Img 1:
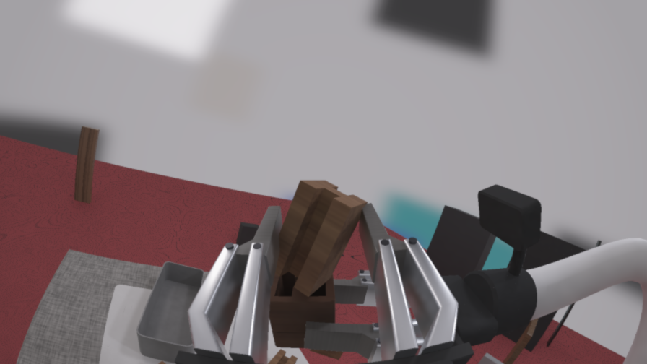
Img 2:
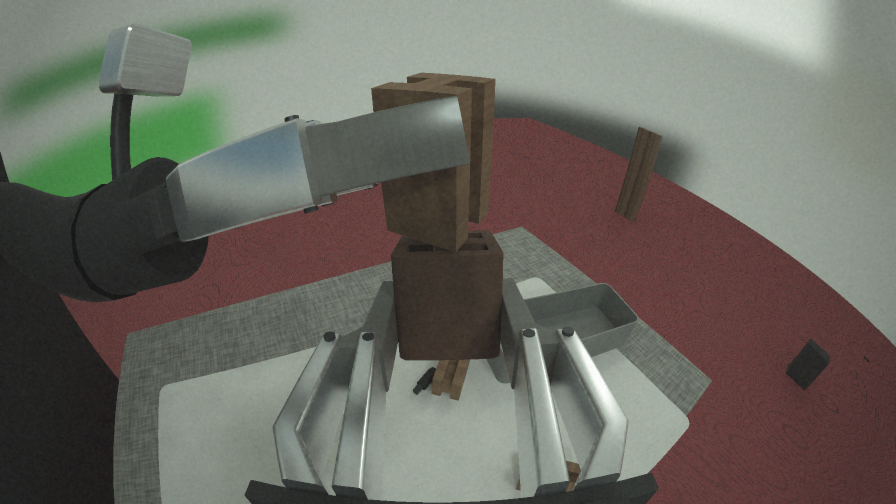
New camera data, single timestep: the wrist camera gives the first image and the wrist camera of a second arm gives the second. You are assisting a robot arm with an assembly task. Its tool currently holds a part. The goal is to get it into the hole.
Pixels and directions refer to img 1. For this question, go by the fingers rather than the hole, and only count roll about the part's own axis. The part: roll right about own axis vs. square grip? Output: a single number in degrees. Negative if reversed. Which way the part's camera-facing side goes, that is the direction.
-28
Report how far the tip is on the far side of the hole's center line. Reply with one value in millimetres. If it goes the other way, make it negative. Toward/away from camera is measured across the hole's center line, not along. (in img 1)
-3.3
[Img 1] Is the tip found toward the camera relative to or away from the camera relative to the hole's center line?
toward
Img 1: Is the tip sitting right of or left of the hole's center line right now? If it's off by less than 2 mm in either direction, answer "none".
none
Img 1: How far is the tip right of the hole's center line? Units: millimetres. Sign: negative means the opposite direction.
-0.7
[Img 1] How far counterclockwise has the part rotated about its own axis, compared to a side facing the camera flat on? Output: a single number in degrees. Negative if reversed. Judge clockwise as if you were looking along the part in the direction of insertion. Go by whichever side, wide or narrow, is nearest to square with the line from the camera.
-19
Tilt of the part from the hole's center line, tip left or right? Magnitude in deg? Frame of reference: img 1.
left, 24°
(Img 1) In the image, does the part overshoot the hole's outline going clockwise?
Yes.
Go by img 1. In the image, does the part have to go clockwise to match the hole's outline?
No.
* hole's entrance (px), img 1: (301, 281)
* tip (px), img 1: (299, 273)
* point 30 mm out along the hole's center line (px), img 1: (298, 246)
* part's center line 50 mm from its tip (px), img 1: (327, 212)
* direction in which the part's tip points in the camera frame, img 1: [-0.38, 0.91, 0.19]
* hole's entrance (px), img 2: (447, 241)
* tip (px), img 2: (439, 220)
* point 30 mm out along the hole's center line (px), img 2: (445, 178)
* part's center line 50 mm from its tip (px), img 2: (436, 117)
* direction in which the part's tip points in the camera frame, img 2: [0.01, 0.78, 0.63]
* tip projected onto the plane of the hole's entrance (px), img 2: (440, 241)
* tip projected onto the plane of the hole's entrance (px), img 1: (300, 284)
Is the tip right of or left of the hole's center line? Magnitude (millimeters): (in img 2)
left, 3.4 mm
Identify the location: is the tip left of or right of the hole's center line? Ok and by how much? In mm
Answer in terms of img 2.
left, 3.4 mm
